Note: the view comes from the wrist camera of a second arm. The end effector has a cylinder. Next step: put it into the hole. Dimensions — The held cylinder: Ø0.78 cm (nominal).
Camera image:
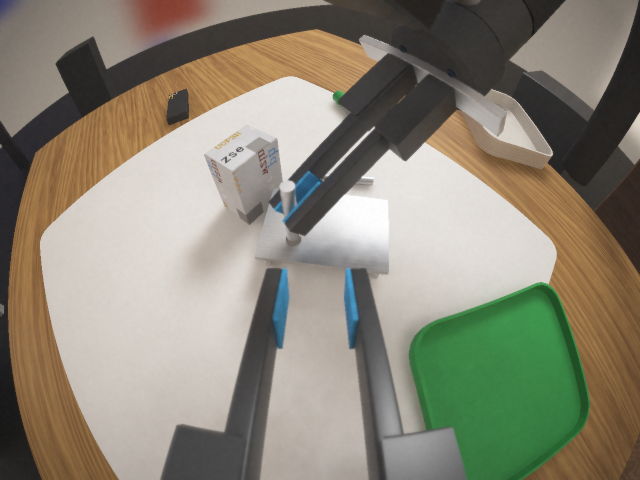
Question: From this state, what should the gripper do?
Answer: It's lined up and straight, so guide it straight in.
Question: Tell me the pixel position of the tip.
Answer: (292, 235)
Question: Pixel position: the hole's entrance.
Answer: (293, 239)
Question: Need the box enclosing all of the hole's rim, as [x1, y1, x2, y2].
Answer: [286, 232, 301, 245]
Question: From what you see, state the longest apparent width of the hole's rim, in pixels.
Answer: 15 px
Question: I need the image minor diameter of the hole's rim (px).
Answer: 13 px
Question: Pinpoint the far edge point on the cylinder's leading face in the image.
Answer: (292, 230)
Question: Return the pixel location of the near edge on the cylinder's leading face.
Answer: (293, 241)
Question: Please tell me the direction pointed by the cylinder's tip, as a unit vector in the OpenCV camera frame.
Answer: [-0.02, 0.52, 0.85]
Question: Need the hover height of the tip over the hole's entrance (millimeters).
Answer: 4 mm
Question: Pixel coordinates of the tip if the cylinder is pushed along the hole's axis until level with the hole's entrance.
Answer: (293, 239)
